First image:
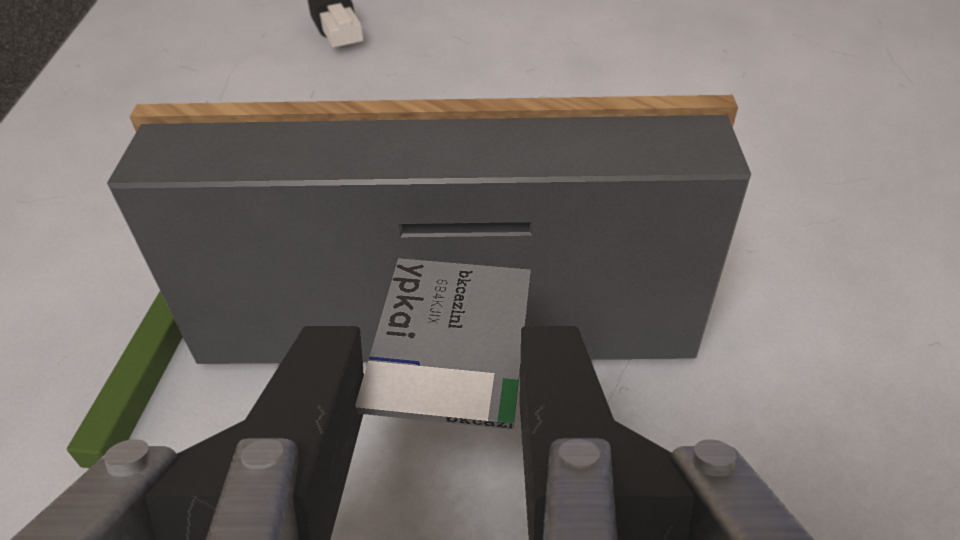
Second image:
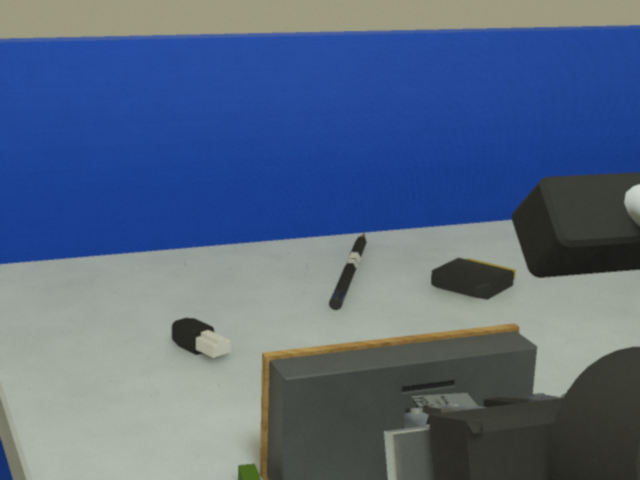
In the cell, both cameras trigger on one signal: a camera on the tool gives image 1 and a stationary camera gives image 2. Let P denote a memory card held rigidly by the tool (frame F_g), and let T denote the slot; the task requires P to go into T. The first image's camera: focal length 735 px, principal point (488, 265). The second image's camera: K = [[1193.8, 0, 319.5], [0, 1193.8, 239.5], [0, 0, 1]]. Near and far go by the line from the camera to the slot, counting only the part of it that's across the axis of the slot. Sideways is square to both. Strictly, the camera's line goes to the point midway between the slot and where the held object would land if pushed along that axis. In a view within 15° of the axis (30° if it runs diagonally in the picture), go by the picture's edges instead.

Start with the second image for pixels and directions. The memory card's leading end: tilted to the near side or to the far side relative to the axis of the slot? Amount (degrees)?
5° to the far side

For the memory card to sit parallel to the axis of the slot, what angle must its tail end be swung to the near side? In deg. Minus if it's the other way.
-5

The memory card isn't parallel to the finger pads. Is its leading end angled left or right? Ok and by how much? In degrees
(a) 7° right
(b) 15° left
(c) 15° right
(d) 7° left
a

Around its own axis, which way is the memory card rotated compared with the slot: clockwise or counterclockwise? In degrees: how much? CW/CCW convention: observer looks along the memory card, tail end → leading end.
1° clockwise

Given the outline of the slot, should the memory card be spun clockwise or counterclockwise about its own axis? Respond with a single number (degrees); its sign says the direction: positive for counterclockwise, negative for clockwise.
1
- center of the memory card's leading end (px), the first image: (464, 267)
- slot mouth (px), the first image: (466, 229)
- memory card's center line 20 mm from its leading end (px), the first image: (446, 355)
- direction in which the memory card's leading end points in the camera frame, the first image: [0.12, -0.71, 0.70]
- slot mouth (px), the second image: (429, 386)
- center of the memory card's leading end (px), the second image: (439, 396)
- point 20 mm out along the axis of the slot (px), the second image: (450, 406)
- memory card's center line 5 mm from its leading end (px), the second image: (443, 401)
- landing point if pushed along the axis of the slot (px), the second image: (428, 386)
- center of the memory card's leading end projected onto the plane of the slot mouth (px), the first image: (465, 230)

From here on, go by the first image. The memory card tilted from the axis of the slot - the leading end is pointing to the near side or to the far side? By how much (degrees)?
0°
